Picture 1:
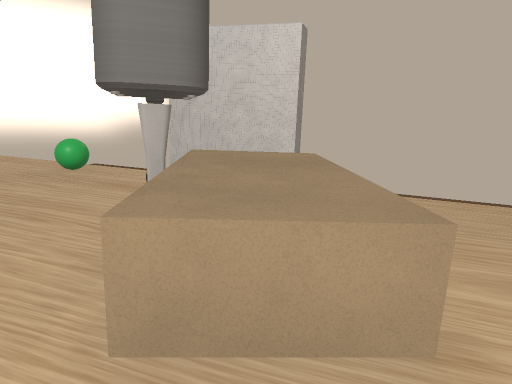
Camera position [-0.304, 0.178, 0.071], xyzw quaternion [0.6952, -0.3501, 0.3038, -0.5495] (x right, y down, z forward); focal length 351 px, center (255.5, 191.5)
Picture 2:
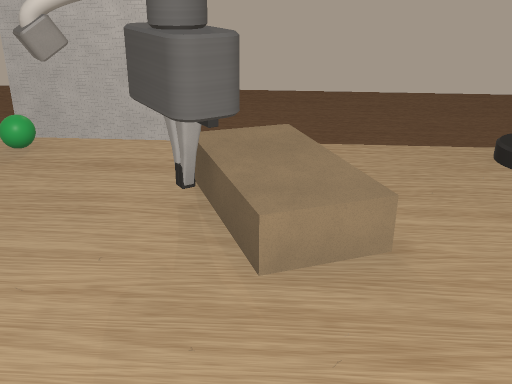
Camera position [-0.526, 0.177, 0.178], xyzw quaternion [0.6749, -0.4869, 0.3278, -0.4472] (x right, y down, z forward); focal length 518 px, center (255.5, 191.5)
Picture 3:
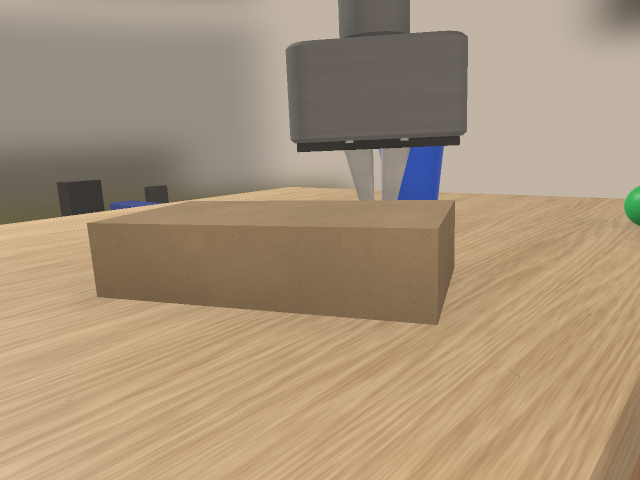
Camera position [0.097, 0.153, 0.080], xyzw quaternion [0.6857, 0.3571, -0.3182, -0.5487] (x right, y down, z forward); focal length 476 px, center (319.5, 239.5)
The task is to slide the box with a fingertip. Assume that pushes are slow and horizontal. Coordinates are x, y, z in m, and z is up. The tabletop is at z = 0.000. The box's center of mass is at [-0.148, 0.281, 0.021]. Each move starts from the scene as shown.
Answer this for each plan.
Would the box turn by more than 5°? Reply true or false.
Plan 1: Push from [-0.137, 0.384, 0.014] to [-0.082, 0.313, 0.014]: true
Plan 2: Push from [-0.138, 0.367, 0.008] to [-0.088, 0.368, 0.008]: true
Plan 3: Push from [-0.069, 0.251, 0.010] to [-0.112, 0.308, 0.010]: true
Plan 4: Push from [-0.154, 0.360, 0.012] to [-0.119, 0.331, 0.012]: true
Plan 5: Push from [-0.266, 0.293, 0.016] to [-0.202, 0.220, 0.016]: true
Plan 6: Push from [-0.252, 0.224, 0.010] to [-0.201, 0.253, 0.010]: false
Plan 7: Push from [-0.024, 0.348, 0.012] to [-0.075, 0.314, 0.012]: false
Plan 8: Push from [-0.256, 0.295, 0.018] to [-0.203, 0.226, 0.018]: true
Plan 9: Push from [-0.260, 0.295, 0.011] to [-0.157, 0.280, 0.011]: true
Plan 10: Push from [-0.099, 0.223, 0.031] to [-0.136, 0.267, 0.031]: false
